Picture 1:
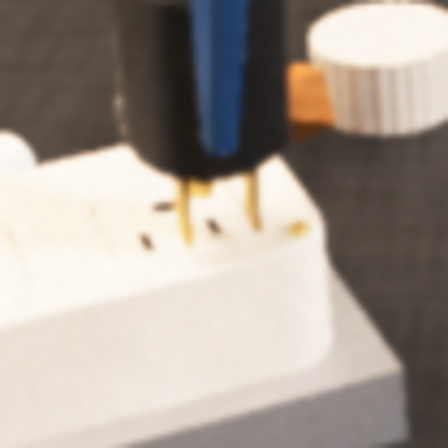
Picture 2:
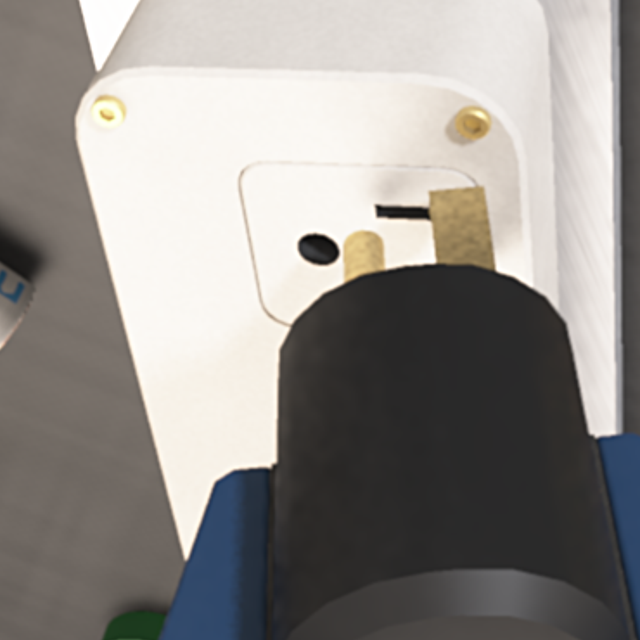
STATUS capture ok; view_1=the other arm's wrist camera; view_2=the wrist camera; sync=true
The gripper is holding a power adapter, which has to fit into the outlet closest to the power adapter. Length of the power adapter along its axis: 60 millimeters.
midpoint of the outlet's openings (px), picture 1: (172, 221)
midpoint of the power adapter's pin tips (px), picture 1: (211, 212)
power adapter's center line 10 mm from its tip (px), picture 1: (208, 171)
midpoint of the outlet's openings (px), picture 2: (366, 251)
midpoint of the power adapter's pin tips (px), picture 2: (414, 238)
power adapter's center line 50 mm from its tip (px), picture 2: (446, 607)
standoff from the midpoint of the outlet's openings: 3.9 mm
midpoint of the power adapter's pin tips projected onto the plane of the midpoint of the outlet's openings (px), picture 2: (419, 216)
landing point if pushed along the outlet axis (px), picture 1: (213, 230)
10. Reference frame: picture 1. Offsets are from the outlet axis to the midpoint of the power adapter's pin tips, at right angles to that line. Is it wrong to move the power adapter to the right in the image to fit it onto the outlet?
Yes
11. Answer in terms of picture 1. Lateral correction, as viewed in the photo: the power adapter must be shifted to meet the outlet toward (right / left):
Left
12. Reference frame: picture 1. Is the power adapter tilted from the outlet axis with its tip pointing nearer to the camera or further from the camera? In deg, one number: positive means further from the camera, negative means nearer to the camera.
12
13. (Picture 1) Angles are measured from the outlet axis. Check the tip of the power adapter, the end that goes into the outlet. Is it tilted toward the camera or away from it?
Away from it
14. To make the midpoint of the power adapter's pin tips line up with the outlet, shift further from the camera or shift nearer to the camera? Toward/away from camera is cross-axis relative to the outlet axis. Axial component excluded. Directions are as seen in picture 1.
further
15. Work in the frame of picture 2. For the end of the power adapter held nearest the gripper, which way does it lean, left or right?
right
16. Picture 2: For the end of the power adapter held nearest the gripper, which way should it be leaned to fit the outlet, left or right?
left
